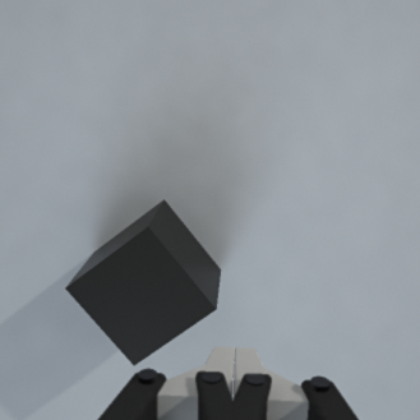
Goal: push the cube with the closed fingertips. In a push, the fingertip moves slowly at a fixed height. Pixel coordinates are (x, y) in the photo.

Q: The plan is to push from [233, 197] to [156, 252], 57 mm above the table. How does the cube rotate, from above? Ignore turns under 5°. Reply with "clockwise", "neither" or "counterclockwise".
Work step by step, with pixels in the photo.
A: In the photo, it goes mostly left.
The center of mass is at [149, 278]. Projected to the push's height, it's at [143, 293].
The push's line passes above the center of mass.
Pushing left, above the center of mass, turns it counterclockwise.
Answer: counterclockwise
